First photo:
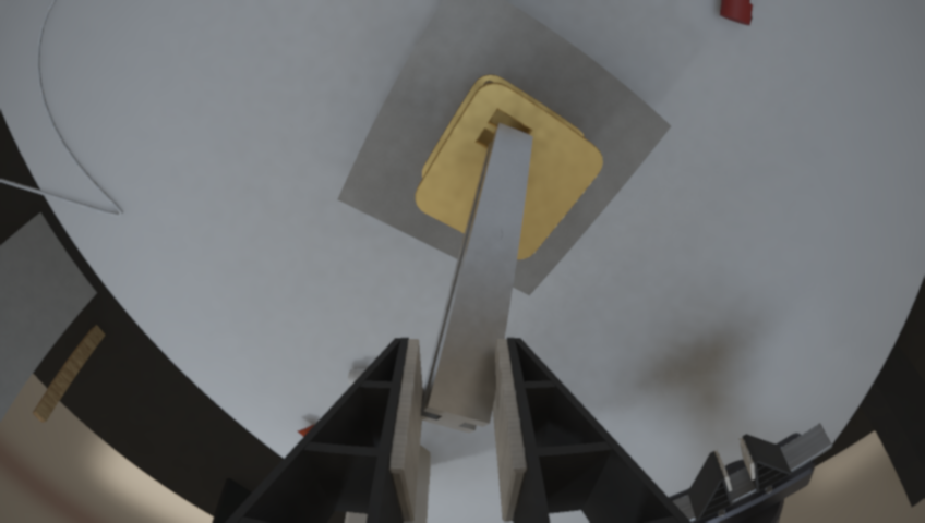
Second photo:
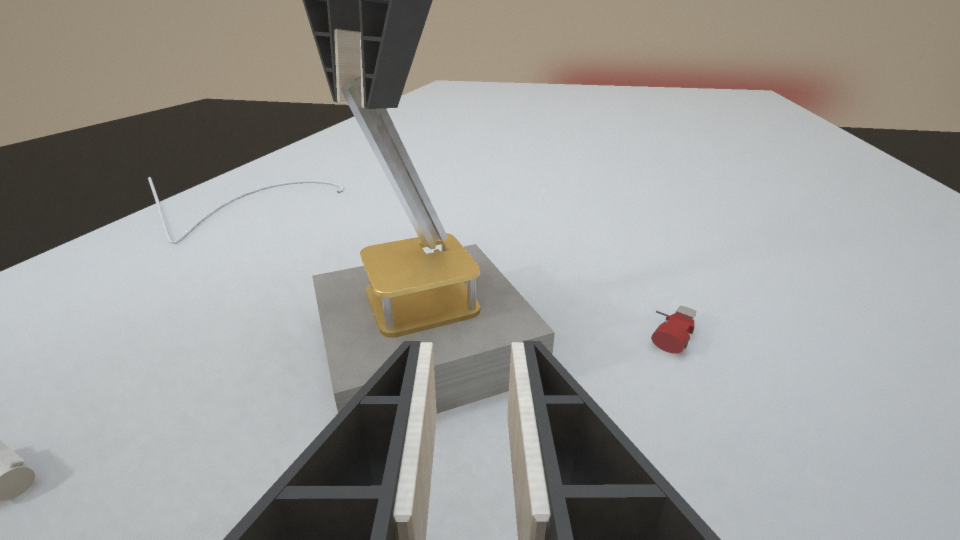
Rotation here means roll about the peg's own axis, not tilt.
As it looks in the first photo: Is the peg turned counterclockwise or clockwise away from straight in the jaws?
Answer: Clockwise
